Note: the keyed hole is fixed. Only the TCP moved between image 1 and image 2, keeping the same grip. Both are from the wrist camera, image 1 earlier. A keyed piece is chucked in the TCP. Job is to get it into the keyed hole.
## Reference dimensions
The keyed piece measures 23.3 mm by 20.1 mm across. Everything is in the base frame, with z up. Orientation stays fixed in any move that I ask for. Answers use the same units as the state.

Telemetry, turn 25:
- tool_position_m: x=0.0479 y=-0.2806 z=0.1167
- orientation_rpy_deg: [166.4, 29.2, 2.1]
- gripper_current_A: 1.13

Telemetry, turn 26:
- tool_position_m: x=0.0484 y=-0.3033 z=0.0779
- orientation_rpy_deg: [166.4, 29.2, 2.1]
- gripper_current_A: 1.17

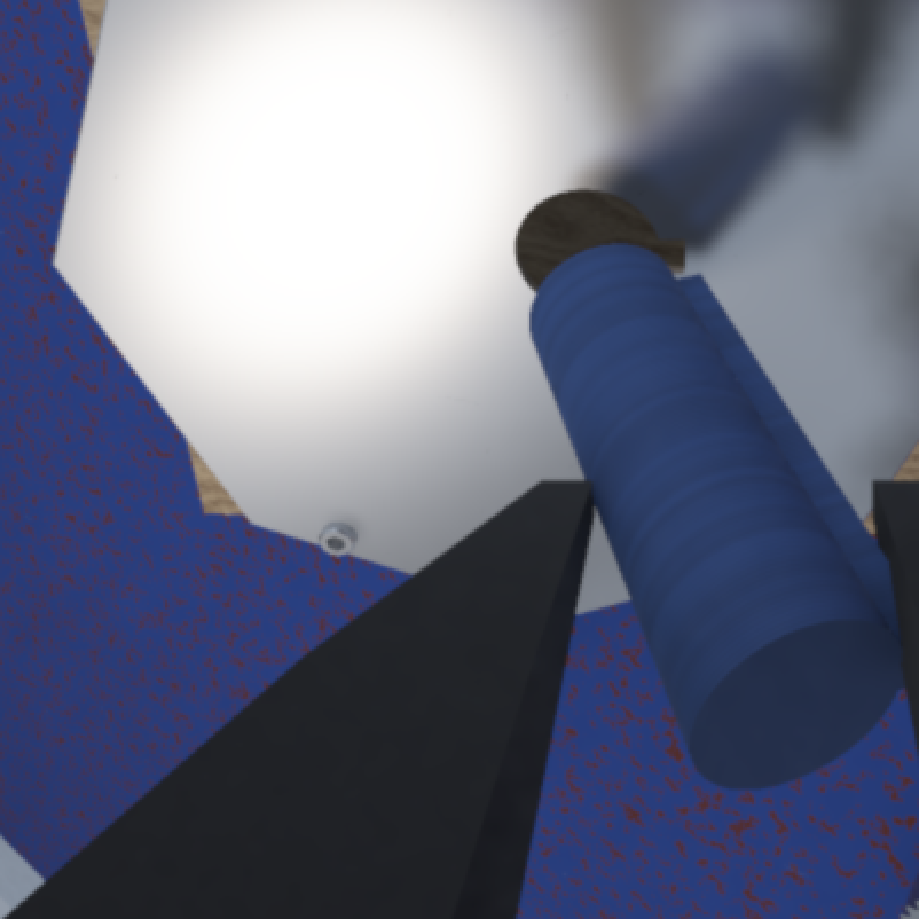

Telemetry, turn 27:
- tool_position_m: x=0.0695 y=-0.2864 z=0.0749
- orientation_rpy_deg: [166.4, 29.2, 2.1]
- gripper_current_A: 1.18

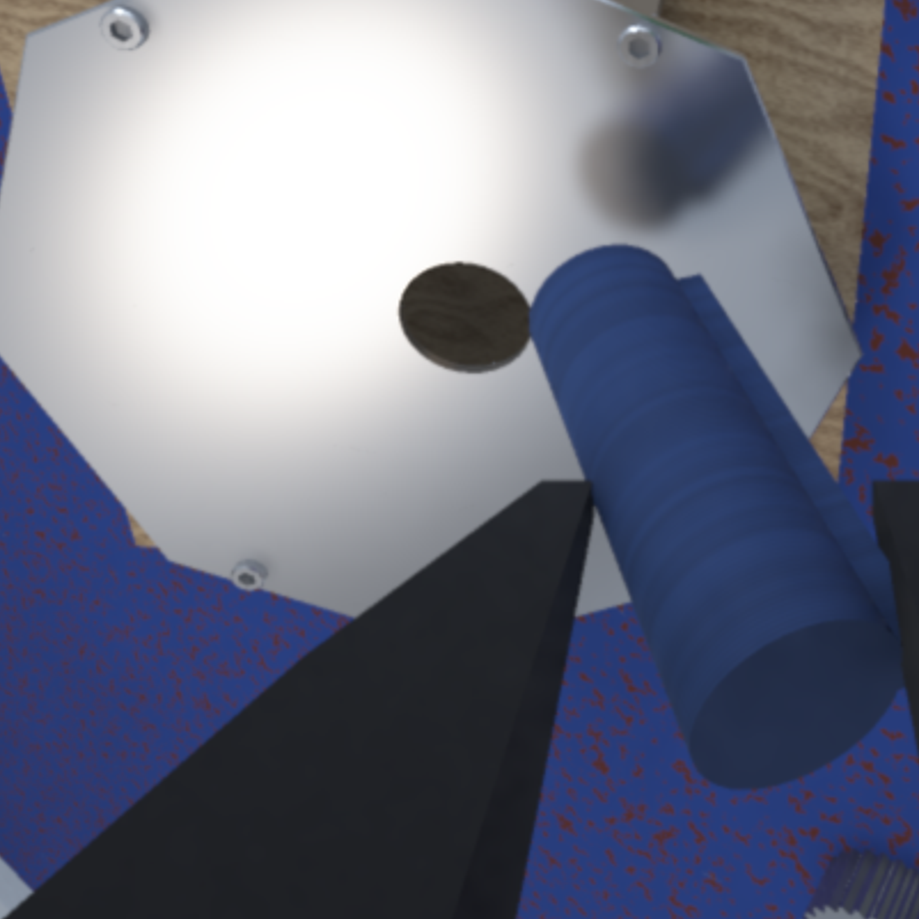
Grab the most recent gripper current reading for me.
1.18 A
